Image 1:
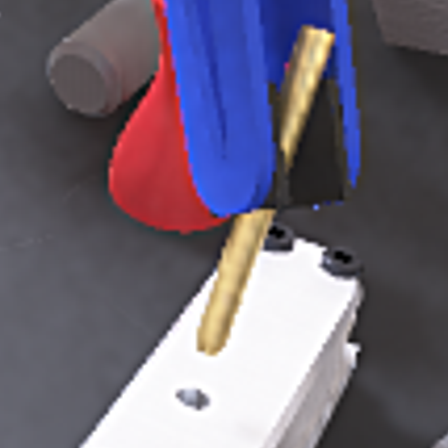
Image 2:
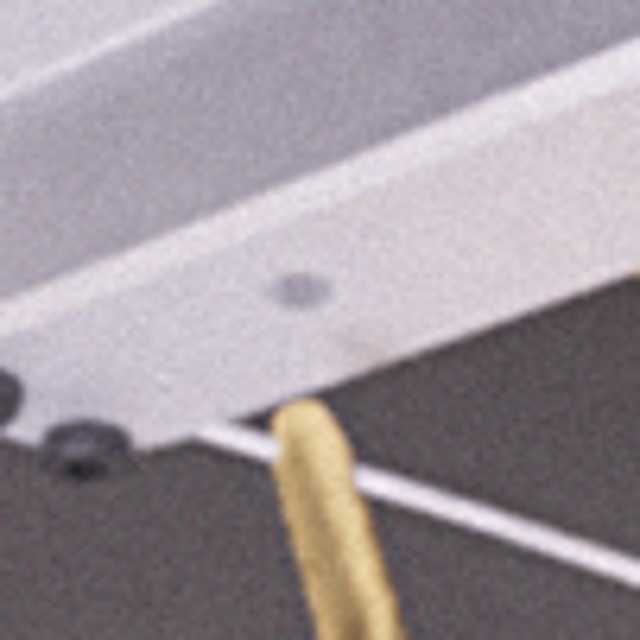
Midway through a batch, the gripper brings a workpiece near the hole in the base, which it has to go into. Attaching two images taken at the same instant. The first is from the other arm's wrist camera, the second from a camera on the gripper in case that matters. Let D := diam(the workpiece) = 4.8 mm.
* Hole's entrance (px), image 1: (193, 398)
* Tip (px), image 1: (207, 352)
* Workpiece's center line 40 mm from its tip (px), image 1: (299, 84)
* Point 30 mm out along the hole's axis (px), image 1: (245, 224)
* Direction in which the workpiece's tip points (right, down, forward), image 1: [-0.28, 0.94, 0.21]
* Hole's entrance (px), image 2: (299, 291)
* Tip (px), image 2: (298, 419)
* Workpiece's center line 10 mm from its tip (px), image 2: (341, 562)
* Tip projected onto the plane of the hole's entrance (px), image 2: (299, 291)
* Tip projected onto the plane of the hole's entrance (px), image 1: (193, 398)
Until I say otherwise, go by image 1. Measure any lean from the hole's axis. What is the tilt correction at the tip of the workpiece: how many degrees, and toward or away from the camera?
21° away from the camera
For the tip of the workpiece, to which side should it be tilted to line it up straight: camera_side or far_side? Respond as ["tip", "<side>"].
["tip", "far_side"]
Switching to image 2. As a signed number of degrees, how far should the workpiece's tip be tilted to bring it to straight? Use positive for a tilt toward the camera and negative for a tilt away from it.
+14°
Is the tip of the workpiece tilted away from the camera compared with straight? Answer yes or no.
yes
